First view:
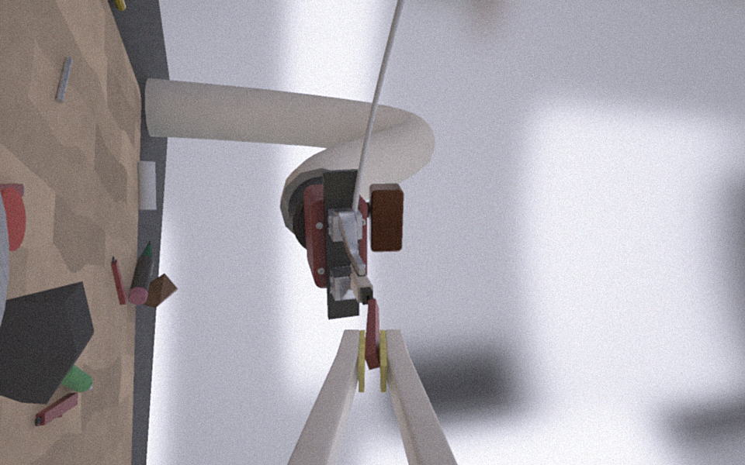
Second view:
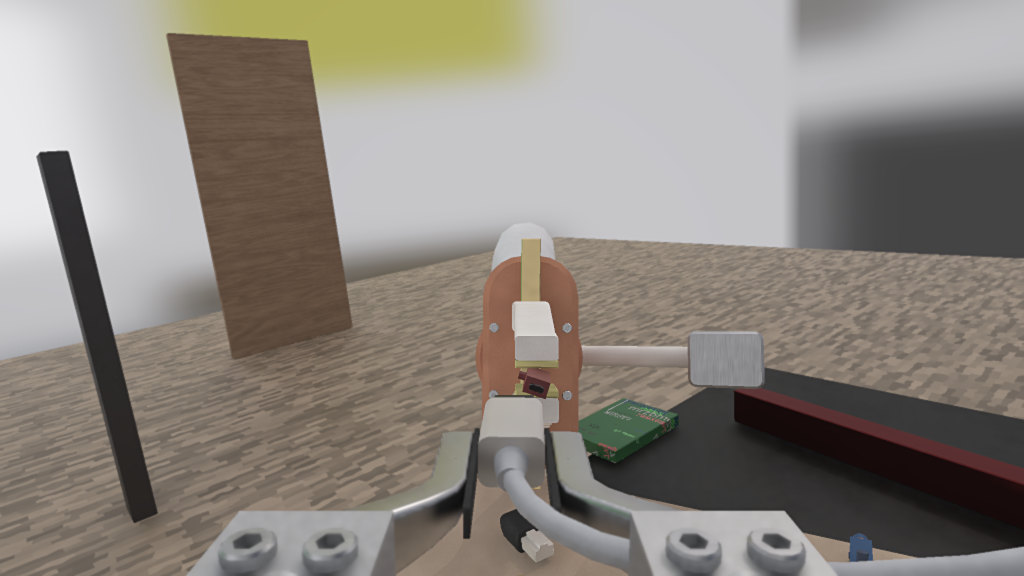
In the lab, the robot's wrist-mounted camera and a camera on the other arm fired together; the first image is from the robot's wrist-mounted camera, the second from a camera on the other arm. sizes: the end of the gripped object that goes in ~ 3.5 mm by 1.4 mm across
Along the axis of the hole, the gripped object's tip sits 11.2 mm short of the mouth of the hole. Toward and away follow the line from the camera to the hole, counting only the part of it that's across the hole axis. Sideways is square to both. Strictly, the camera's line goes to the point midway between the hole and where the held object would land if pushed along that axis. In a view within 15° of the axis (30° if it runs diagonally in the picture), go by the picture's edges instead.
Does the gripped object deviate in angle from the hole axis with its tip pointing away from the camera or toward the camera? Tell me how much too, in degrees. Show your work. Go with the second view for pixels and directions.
Tip at (536, 388)
50 mm back along its center line: (536, 377)
If it were straight, that would be at (533, 332)
The difference has a component of 42.5 px away from the camera
At about 3.14 px/mm, that's 42.5 / 3.14 = 13.5 mm
Its back end leans asin(13.5 / 50) = 16° that way, so its tip points toward the camera
Answer: toward, 16 degrees

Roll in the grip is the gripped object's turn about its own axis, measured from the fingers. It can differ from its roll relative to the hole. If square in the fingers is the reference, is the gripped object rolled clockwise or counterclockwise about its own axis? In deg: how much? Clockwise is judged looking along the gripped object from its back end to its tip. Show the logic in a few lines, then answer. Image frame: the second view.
Across its tip, its midline runs from (528, 386) to (543, 391)
Square in the fingers, that would run from (528, 388) to (544, 389)
So it's rolled about 18° counterclockwise
Answer: counterclockwise, 18 degrees

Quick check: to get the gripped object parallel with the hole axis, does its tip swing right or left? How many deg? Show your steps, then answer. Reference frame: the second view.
Tip at (536, 388)
50 mm back along its center line: (536, 377)
If it were straight, that would be at (533, 332)
The difference has a component of 3.3 px right
At about 3.26 px/mm, that's 3.3 / 3.26 = 1.0 mm
Its back end leans asin(1.0 / 50) = 1° that way, so its tip points left
Answer: right, 1 degree

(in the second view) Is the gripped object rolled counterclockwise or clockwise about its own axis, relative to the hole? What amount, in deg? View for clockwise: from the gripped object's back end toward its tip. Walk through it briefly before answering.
Across its tip, its midline runs from (528, 386) to (543, 391)
Matched to the hole, that would run from (528, 388) to (544, 389)
So it's rolled about 17° counterclockwise
Answer: counterclockwise, 17 degrees
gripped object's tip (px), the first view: (373, 299)
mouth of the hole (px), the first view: (368, 298)
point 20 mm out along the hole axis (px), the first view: (377, 316)
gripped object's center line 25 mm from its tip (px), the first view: (373, 323)
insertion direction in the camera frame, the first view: [-0.26, -0.32, 0.91]
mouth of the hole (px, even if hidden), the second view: (514, 408)
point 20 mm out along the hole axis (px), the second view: (515, 377)
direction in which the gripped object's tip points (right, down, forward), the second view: [-0.04, -0.10, -0.99]
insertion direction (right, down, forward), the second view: [-0.02, 0.18, -0.98]
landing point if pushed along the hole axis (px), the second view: (537, 407)
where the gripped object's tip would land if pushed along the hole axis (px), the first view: (368, 290)

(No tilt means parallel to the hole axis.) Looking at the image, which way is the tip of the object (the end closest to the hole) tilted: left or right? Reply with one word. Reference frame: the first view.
right

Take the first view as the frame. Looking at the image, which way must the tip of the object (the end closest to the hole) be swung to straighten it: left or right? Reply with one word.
left

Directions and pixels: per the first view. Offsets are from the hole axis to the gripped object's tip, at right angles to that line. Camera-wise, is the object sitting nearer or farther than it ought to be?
nearer
